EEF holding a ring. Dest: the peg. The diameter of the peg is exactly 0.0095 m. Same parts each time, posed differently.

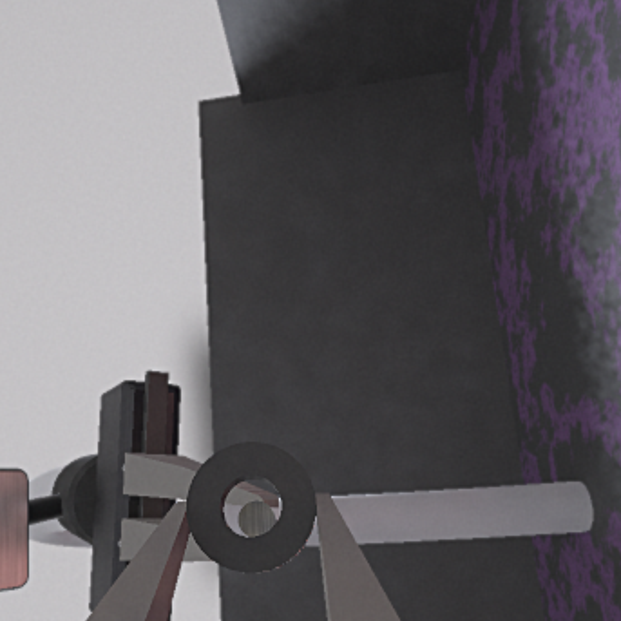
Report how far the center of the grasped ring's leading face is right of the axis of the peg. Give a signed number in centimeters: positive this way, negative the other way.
+0.01
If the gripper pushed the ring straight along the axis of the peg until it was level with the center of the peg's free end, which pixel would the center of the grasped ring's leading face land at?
(256,513)

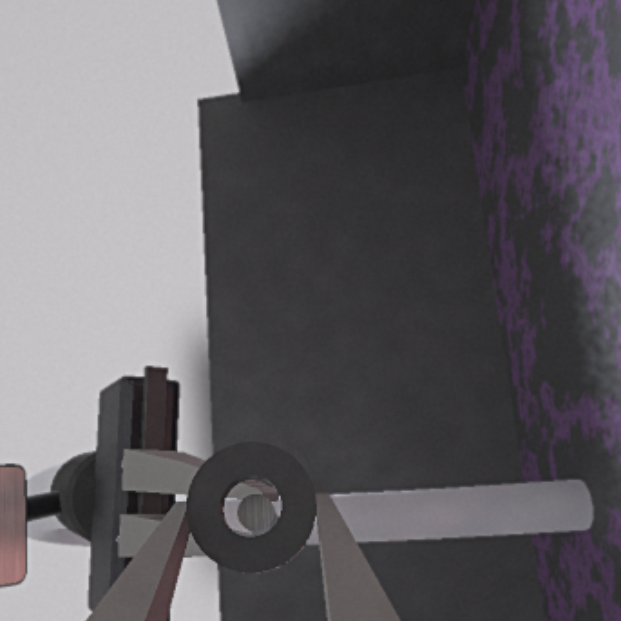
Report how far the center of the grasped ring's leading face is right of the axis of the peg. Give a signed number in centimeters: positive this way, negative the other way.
0.00
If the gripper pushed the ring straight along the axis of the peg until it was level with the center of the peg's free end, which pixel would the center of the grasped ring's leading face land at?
(255,512)

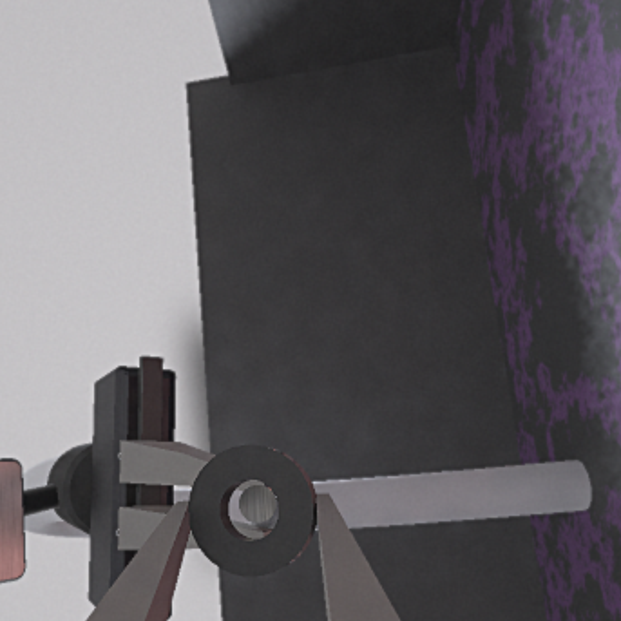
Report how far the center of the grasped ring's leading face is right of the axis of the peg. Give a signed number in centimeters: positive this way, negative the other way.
+0.01
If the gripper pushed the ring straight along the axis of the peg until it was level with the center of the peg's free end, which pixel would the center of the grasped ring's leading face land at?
(258,510)

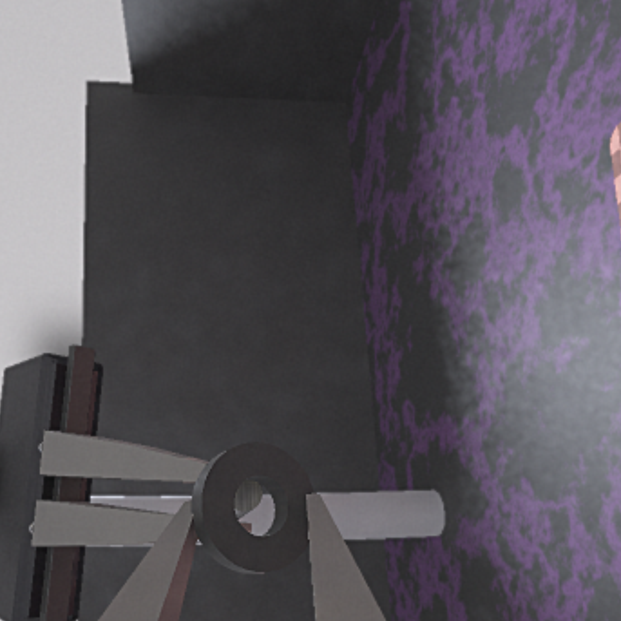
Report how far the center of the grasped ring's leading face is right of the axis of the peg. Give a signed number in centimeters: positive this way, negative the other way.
+0.01
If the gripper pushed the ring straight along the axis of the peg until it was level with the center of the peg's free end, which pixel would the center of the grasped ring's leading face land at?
(244,512)

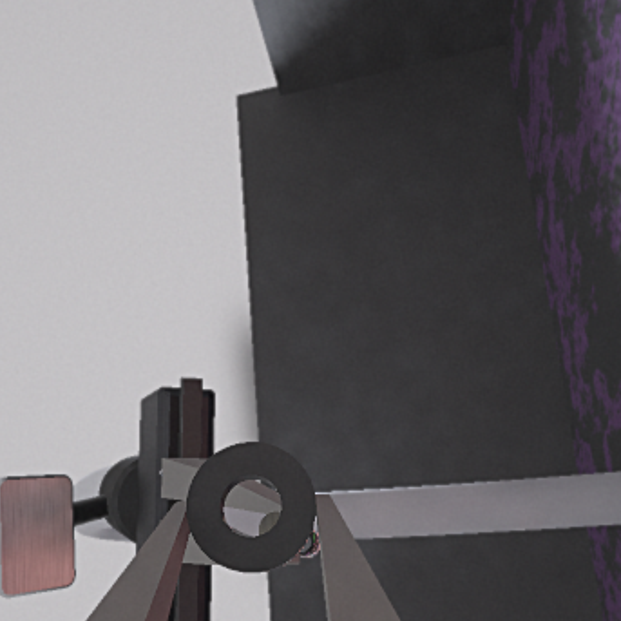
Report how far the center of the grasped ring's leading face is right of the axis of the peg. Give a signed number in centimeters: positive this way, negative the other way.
-0.32
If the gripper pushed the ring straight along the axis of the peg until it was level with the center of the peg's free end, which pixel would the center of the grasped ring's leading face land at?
(264,514)

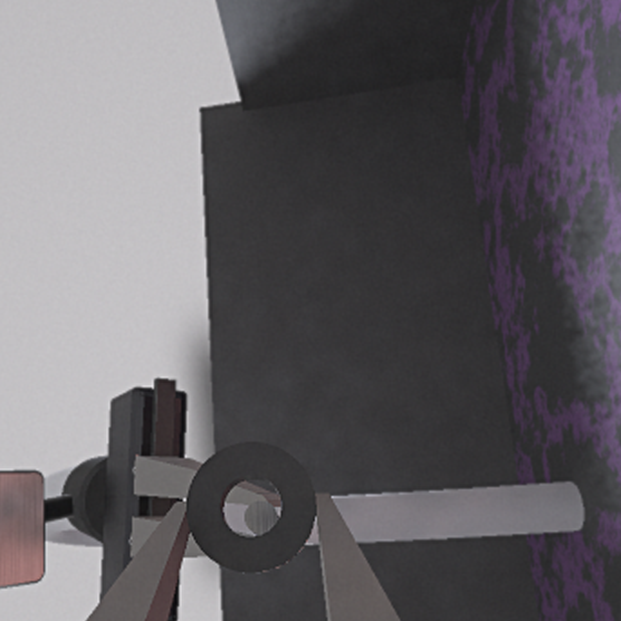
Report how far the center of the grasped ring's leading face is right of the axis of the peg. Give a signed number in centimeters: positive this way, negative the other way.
+0.01
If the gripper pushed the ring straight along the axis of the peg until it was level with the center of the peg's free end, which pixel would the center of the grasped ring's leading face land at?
(261,519)

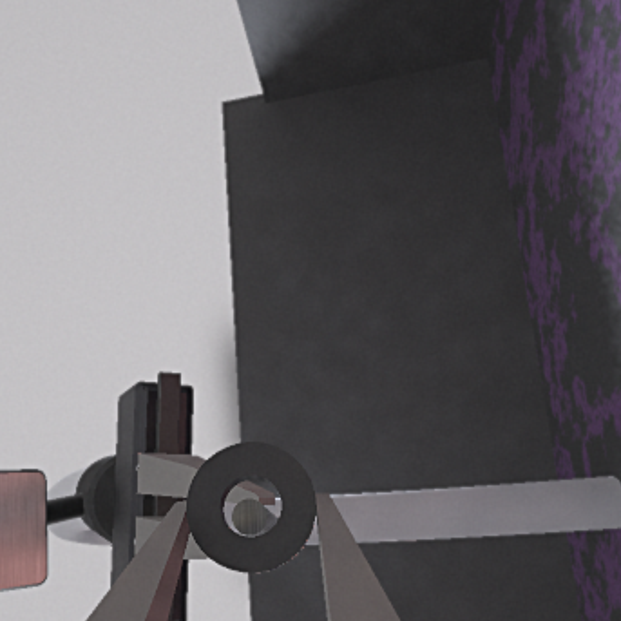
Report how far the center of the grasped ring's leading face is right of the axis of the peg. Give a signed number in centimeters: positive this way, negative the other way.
+0.27
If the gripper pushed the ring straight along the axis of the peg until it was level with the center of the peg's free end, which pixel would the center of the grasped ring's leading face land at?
(259,513)
